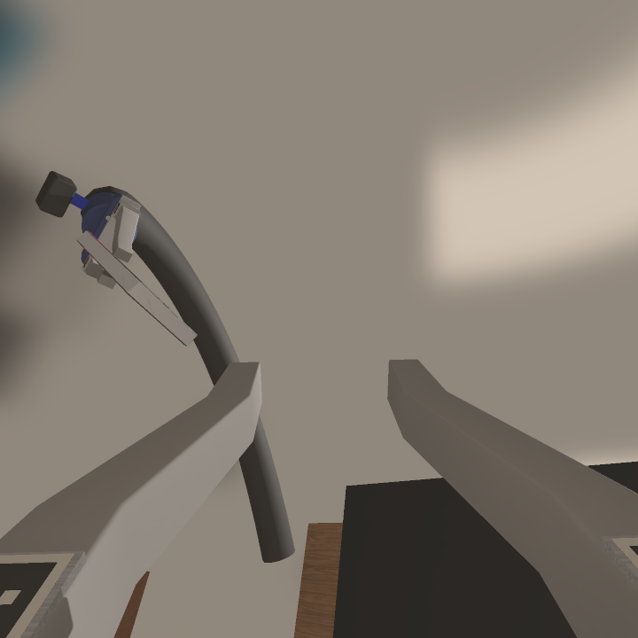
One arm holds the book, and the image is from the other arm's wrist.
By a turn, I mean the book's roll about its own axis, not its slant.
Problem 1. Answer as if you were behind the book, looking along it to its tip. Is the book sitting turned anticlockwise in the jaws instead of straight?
Yes
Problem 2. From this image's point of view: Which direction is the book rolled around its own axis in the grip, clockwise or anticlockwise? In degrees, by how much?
23 degrees clockwise
